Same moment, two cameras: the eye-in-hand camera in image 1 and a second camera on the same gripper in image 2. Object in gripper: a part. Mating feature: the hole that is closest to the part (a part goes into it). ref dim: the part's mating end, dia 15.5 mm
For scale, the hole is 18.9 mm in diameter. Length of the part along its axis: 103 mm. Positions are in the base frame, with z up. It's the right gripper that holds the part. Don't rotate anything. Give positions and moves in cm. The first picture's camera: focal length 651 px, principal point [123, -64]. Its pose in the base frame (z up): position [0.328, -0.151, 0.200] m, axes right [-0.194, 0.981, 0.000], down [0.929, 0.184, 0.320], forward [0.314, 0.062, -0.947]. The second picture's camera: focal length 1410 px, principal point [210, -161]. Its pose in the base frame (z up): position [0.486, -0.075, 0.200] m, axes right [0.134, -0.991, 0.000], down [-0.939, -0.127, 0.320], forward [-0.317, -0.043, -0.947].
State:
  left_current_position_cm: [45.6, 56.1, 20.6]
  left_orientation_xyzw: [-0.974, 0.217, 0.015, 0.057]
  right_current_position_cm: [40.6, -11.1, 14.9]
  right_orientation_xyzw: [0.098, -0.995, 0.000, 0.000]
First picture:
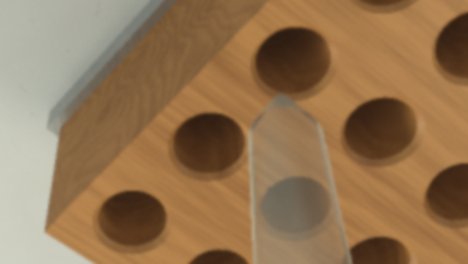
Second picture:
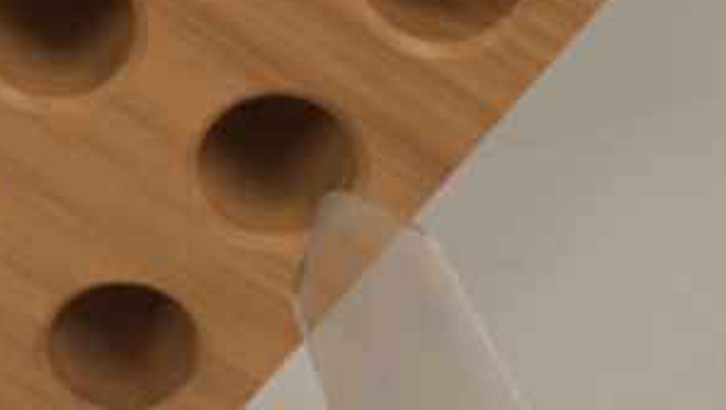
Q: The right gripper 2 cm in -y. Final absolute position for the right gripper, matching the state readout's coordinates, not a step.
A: [40.6, -13.1, 14.9]
